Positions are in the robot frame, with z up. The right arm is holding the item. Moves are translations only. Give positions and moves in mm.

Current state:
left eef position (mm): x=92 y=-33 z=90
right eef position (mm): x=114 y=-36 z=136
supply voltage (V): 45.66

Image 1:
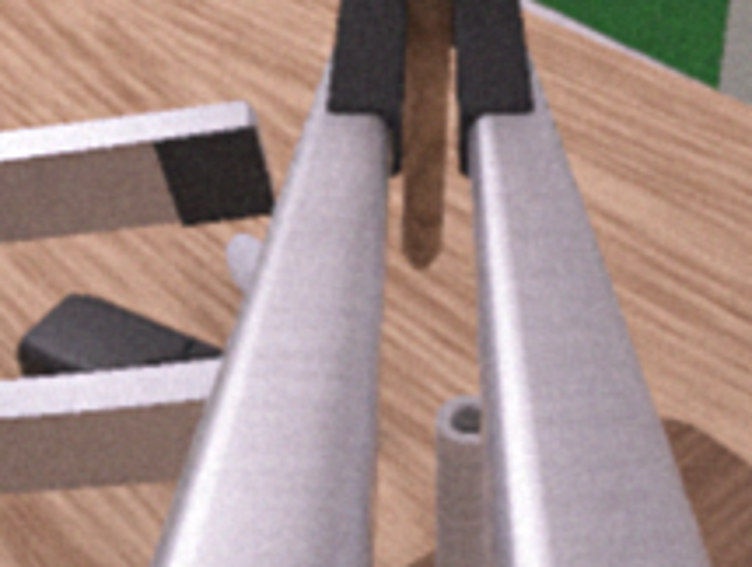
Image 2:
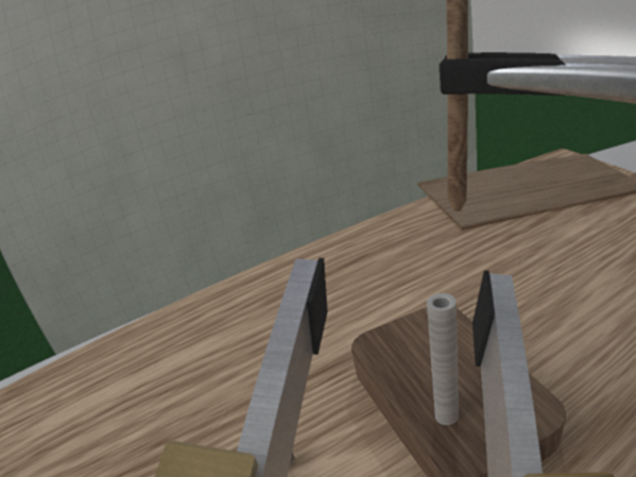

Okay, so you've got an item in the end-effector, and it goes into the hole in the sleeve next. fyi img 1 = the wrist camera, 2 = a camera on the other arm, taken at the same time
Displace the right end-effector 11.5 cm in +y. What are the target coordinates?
x=114 y=79 z=136
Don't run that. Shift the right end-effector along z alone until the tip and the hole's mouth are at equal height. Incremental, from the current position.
x=0 y=0 z=-33
